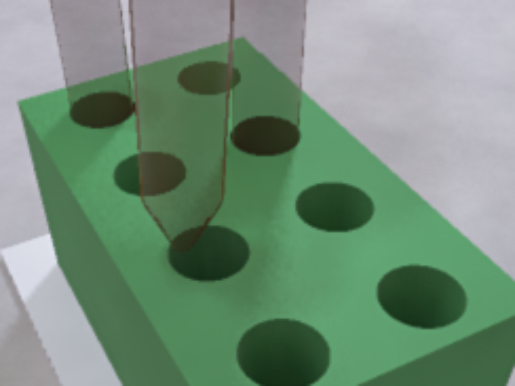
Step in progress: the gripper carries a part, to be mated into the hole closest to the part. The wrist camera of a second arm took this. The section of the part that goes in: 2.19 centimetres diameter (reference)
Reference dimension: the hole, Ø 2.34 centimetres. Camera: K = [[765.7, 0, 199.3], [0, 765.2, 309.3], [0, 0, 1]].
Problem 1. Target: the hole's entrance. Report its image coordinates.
(208, 252)
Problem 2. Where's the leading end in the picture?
(182, 245)
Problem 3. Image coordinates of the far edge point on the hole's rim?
(206, 225)
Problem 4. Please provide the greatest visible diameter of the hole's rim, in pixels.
82 px
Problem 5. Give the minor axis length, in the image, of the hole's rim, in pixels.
56 px
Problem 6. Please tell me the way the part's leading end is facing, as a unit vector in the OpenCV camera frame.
[-0.02, 0.62, 0.78]
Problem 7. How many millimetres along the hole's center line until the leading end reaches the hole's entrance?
1.9 mm
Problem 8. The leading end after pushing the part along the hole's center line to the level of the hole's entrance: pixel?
(183, 250)
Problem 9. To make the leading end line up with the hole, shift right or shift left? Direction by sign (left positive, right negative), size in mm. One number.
-7.2
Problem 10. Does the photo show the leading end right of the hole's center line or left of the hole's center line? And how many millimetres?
Left, 7.2 mm
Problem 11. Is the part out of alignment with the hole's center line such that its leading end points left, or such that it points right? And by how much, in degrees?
Left, 3.1 degrees
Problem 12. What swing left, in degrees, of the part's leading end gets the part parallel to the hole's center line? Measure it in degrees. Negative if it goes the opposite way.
-3.1
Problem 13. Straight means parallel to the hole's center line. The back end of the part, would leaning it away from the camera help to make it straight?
Yes
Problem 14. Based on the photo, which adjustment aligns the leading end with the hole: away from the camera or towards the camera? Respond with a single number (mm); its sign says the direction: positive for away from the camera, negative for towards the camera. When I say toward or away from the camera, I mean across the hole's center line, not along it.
-1.5
